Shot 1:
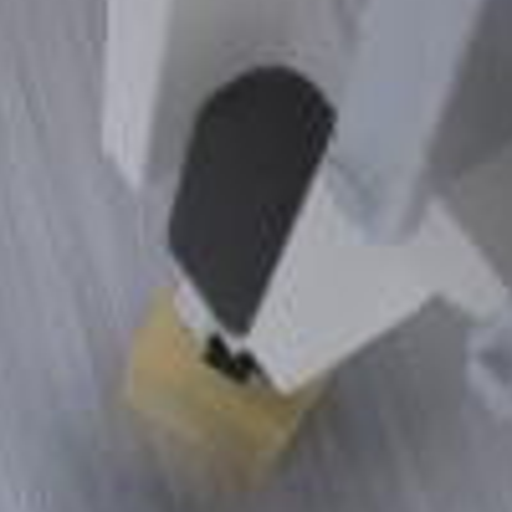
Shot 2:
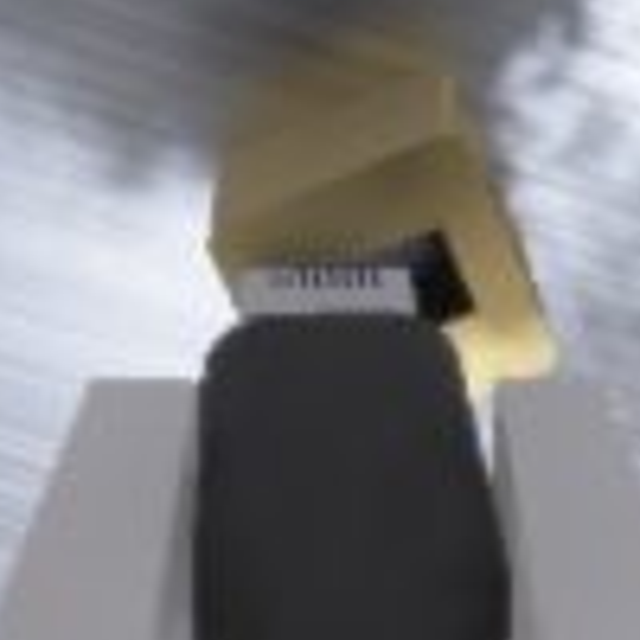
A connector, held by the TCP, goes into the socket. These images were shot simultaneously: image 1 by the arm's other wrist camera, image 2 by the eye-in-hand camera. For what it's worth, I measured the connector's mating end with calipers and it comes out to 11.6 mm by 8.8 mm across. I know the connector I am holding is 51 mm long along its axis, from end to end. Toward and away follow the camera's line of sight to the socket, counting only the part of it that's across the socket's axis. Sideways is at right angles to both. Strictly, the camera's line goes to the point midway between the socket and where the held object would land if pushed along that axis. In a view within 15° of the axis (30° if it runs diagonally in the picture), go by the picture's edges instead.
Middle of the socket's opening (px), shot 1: (249, 331)
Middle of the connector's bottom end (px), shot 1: (228, 296)
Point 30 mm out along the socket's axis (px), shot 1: (287, 244)
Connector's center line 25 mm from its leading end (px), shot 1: (257, 230)
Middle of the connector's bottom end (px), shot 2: (323, 312)
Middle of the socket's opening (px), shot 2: (382, 301)
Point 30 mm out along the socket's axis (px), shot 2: (395, 472)
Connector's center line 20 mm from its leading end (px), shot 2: (334, 428)
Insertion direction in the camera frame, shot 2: [-0.01, -0.37, 0.93]
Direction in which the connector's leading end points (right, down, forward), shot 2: [-0.04, -0.39, 0.92]
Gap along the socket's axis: 2.0 mm
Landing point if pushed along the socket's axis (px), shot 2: (323, 303)
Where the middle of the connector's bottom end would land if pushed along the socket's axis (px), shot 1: (226, 302)

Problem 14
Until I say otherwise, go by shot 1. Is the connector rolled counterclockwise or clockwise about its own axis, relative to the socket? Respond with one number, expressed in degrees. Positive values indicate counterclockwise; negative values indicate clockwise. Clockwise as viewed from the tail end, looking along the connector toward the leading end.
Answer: -24

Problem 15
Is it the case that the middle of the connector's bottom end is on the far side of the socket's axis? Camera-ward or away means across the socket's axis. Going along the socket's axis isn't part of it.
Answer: Yes

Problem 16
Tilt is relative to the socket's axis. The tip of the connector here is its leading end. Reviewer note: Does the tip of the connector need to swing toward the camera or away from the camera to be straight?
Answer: The tip needs to swing 2° toward the camera.

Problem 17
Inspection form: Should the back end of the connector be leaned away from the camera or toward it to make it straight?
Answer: The back end should be leaned 2° away from the camera.

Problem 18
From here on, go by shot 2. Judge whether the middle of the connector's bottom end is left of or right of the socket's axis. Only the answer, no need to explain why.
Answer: Left

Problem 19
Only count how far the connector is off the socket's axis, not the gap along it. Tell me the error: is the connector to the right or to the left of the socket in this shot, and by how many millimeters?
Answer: To the left, 4.1 millimeters
